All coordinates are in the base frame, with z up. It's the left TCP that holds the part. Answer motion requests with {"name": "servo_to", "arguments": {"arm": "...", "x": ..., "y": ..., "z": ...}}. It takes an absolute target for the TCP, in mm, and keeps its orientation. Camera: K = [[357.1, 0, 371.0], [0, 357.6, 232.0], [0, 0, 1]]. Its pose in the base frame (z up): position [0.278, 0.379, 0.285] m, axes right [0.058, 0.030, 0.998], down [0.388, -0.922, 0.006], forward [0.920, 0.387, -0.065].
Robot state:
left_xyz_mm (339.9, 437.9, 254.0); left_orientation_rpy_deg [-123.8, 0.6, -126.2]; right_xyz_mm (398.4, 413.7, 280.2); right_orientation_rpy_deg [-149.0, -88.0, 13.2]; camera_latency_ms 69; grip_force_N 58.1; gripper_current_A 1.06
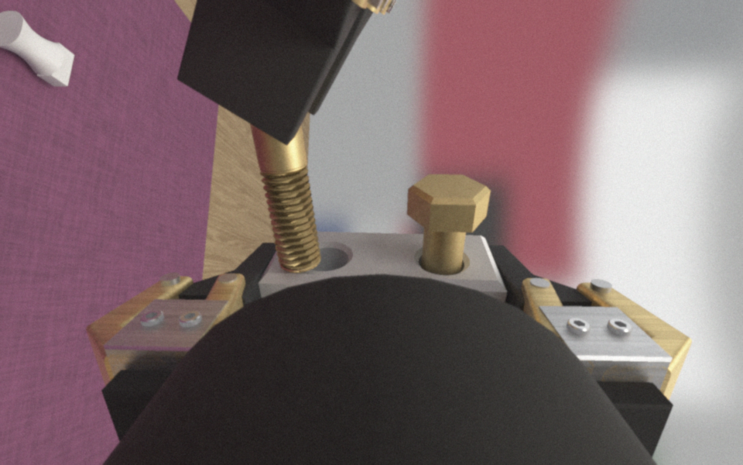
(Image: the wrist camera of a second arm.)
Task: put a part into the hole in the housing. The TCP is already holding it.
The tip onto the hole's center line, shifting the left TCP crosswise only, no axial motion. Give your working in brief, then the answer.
Now at (339.9, 437.9, 254.0)
Move by (4.1, 5.1, 6.0)
x: 339.9 + 4.1 = 344.0
y: 437.9 + 5.1 = 443.0
z: 254.0 + 6.0 = 260.0
=> {"name": "servo_to", "arguments": {"arm": "left", "x": 344.0, "y": 443.0, "z": 260.0}}
